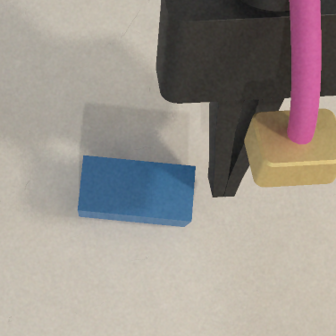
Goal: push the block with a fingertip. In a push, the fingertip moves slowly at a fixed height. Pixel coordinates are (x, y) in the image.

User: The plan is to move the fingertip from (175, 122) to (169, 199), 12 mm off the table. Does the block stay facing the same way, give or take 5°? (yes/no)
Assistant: no
